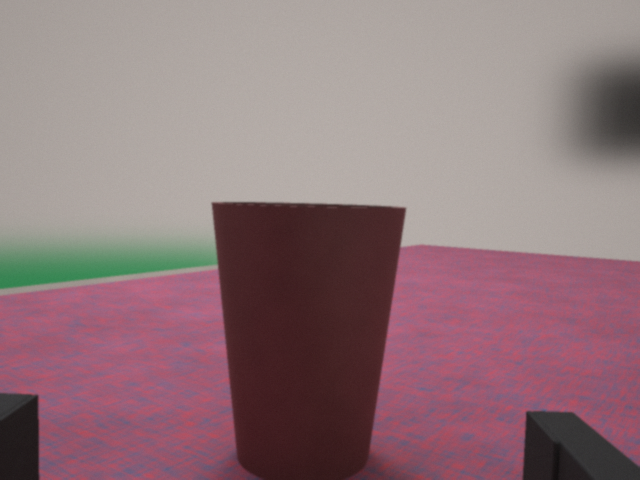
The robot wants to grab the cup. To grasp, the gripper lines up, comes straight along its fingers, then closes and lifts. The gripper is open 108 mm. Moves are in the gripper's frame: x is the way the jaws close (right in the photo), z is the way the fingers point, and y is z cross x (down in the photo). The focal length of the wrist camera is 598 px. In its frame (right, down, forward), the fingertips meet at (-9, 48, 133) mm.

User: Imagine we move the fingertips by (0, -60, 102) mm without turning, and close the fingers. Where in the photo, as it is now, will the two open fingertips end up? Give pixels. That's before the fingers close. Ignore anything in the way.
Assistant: (166, 185) and (446, 193)

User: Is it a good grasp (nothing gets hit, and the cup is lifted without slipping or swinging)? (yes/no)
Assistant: yes

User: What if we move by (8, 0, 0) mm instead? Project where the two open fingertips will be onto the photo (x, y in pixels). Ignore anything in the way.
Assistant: (75, 446) and (560, 463)

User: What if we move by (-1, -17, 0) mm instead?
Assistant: (33, 371) and (521, 387)

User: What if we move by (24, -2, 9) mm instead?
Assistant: (155, 427) and (613, 443)
